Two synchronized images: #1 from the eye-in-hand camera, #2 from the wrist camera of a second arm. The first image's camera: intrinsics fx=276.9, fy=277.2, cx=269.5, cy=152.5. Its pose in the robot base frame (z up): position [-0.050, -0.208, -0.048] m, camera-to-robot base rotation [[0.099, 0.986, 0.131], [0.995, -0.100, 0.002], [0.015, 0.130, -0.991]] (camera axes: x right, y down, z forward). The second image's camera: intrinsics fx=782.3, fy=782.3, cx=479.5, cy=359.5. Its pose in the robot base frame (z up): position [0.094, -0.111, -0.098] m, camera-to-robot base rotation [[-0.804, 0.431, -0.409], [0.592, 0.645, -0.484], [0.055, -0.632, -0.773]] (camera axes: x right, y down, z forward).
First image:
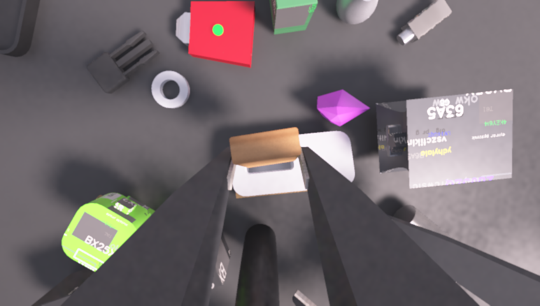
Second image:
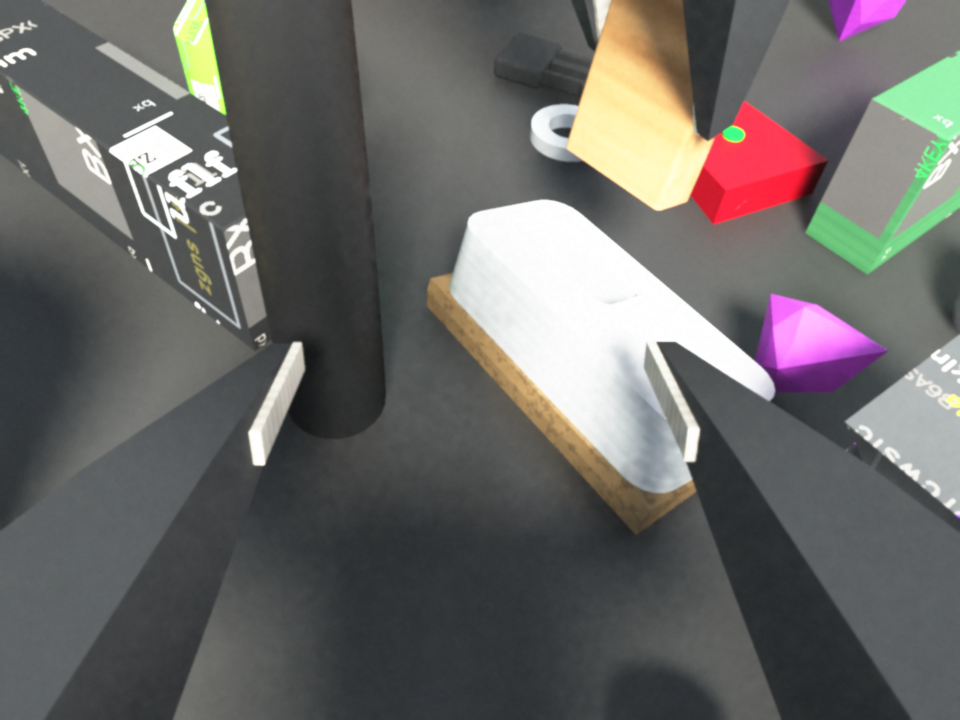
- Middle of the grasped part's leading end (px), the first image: (269, 154)
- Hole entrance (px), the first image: (268, 160)
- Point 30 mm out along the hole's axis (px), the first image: (268, 155)
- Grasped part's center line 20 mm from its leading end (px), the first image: (268, 151)
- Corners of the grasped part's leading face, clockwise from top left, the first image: (243, 147), (293, 140), (296, 160), (246, 168)
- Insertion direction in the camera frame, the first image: [0.01, 0.12, 0.99]
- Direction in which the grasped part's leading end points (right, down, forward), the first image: [0.04, 0.08, 1.00]
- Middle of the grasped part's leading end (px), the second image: (625, 173)
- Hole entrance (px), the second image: (581, 260)
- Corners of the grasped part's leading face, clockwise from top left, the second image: (564, 146), (597, 139), (689, 200), (657, 211)
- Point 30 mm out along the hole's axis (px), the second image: (626, 155)
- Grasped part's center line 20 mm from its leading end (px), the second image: (655, 91)
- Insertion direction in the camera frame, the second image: [-0.26, 0.72, 0.64]
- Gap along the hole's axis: 25.8 mm
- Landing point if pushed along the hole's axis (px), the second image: (587, 261)
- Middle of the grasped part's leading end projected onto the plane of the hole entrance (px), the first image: (270, 158)
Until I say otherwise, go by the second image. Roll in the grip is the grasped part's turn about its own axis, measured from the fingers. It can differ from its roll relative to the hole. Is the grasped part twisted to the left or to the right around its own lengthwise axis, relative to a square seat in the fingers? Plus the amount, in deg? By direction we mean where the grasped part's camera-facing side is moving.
Right, 8 deg
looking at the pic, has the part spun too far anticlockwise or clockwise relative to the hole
anticlockwise
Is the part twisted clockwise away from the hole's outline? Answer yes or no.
No
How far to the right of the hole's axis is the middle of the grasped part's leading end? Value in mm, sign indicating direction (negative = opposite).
1.5
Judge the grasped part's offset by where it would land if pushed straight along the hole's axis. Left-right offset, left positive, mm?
-1.5 mm
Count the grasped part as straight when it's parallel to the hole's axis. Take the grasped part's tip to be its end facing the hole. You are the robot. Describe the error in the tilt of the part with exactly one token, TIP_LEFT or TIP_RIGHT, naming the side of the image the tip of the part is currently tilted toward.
TIP_RIGHT
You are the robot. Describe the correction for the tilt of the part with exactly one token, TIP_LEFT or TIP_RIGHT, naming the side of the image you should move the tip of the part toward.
TIP_LEFT
